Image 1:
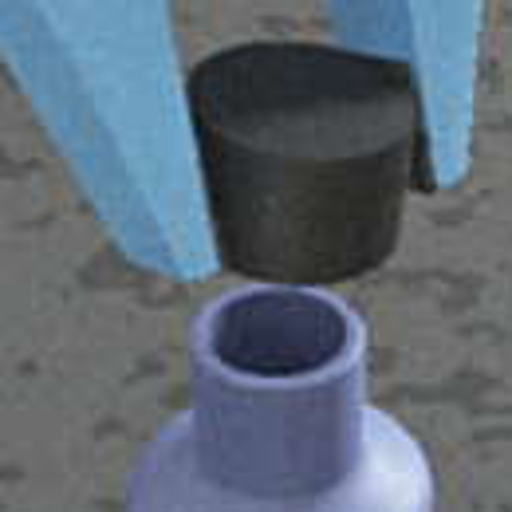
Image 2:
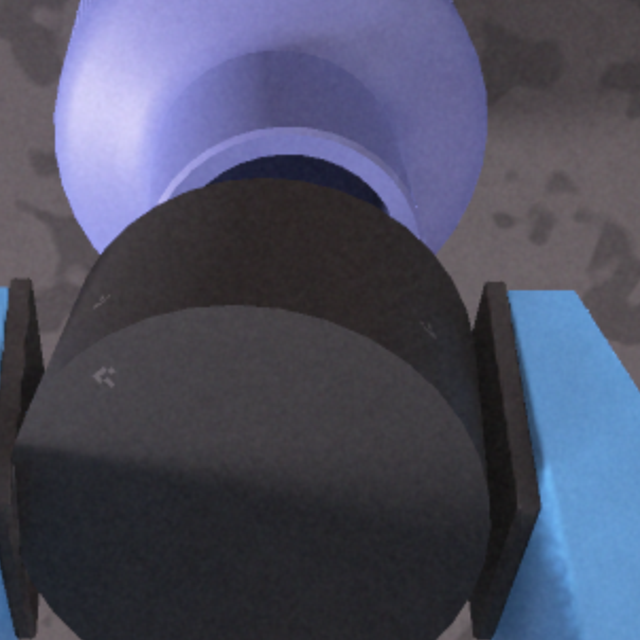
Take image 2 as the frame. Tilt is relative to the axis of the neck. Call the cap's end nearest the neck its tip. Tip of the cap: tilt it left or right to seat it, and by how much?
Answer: Left by 7°
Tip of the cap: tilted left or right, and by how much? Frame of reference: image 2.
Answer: Right by 7°
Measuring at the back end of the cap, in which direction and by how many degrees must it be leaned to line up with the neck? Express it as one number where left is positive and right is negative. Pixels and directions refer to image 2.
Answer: -7°
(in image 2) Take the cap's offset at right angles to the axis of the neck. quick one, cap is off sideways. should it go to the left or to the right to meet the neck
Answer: to the right
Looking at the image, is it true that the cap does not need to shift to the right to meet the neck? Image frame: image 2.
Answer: No
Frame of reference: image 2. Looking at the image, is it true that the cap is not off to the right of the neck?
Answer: Yes
